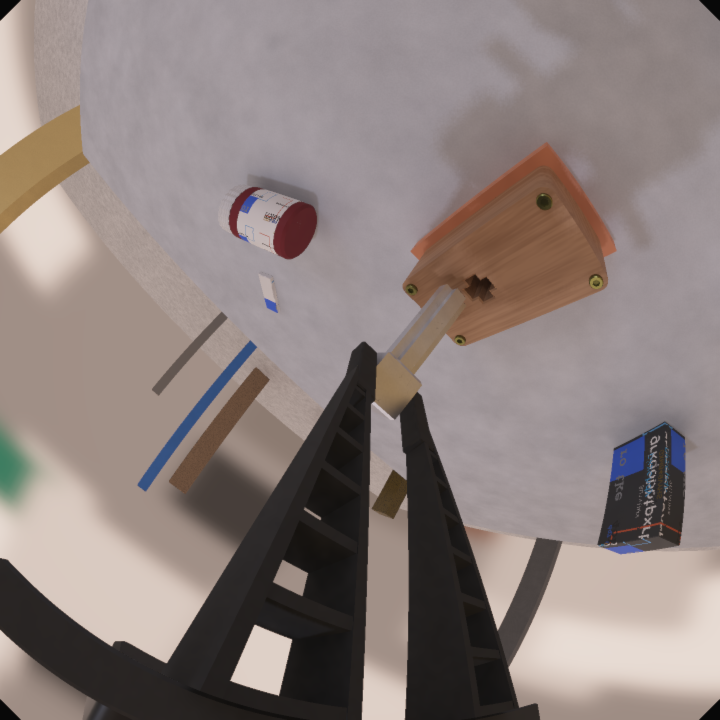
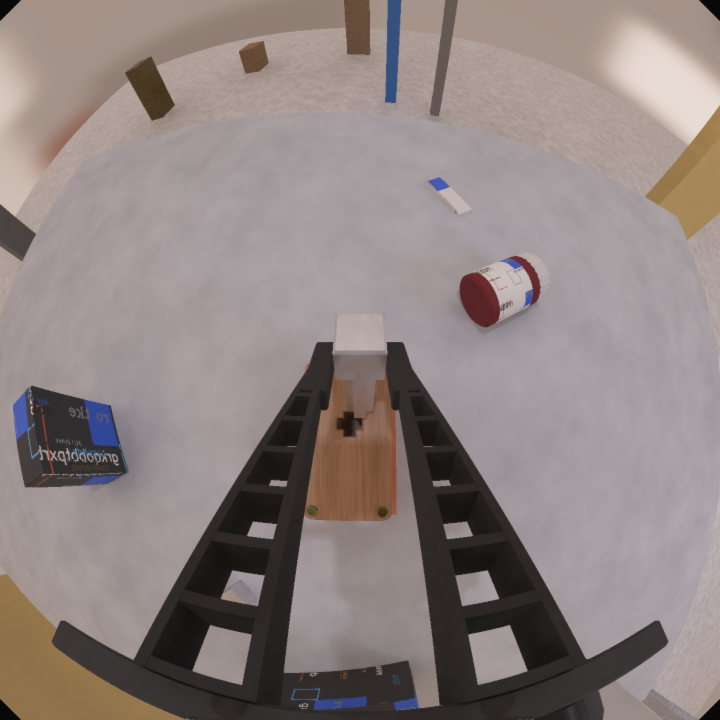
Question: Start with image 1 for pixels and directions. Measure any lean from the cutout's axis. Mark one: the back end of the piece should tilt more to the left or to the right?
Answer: right
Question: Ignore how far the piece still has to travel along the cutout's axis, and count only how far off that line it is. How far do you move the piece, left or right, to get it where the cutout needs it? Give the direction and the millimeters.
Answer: 10 mm right
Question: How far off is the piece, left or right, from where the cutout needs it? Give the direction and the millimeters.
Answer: 10 mm left
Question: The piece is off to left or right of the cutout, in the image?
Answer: Left
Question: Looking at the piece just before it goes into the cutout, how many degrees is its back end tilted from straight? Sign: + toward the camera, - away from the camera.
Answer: -16°
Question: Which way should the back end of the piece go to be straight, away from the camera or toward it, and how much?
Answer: Toward the camera, 16 degrees.
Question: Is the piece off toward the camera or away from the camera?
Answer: away from the camera
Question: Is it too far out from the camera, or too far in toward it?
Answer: Too far out from the camera, 5 mm.
